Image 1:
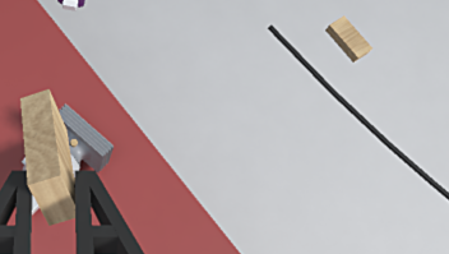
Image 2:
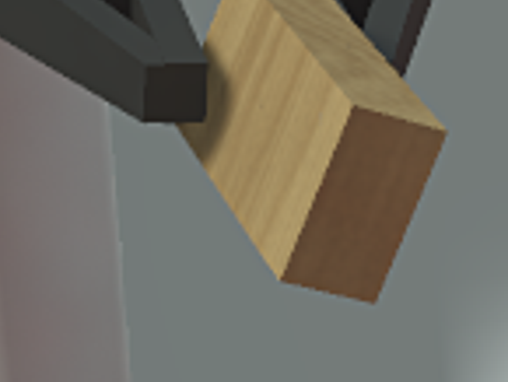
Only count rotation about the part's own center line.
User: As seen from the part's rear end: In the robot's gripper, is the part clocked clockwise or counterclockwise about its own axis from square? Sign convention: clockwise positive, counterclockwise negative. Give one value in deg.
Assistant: -19
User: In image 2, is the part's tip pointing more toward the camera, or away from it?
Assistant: toward
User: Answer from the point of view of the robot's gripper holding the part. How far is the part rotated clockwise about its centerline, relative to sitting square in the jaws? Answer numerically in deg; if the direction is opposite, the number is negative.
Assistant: -19
